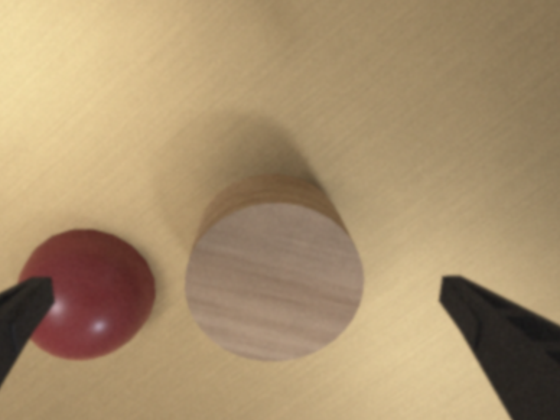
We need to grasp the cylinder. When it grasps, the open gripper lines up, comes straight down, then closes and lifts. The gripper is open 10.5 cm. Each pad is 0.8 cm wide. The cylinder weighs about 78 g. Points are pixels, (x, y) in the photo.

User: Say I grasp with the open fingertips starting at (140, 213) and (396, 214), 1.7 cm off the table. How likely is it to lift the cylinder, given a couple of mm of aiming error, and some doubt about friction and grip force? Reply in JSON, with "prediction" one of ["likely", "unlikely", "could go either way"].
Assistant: {"prediction": "could go either way"}
